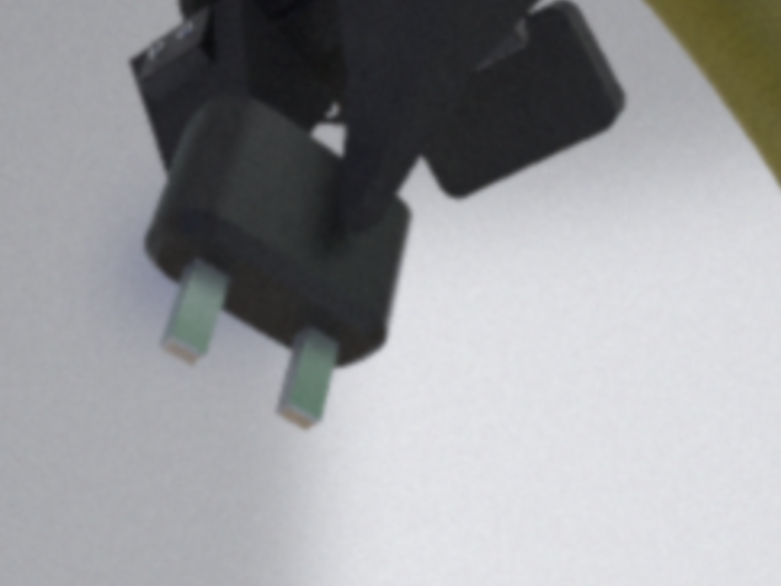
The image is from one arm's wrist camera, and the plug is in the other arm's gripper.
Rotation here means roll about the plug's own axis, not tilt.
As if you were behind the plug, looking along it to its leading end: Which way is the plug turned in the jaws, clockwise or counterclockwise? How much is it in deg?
16 degrees clockwise
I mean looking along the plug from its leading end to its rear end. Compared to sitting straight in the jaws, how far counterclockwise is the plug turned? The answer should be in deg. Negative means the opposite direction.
16
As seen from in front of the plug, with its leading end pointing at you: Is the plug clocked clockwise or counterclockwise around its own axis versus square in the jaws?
counterclockwise
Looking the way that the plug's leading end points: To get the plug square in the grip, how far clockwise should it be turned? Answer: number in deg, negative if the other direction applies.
-16
